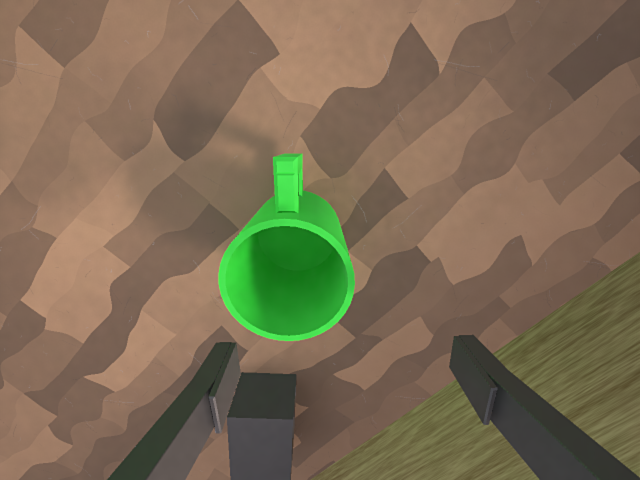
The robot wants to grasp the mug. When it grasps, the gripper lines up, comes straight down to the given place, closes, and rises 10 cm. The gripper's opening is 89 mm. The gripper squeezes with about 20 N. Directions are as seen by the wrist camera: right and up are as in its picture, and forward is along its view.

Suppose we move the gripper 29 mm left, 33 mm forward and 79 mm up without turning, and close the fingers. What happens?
It's held firmly, and lifts cleanly.
